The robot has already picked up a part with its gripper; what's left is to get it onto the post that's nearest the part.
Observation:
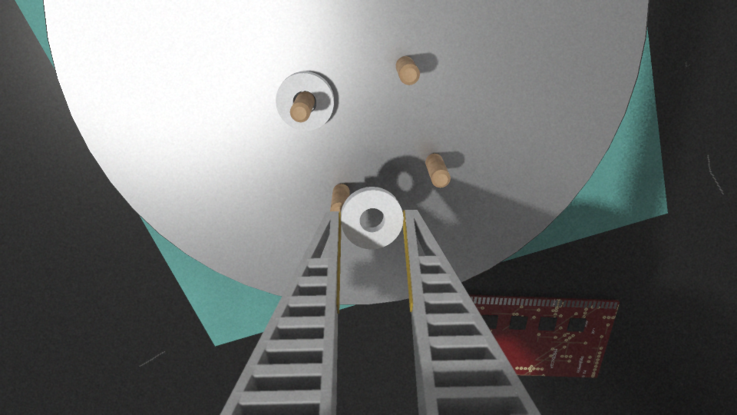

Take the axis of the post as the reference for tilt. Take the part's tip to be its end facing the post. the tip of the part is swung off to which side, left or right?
left
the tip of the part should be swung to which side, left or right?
right
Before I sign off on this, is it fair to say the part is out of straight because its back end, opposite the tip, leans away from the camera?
No
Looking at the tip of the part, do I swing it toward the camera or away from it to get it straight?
Toward
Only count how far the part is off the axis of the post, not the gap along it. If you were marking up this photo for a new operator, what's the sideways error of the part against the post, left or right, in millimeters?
Right, 10.6 mm
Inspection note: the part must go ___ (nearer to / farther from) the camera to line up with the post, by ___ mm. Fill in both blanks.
Farther from, 3.2 mm
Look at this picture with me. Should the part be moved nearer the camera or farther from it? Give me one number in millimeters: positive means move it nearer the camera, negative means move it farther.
-3.2 mm
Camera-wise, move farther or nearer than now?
Farther
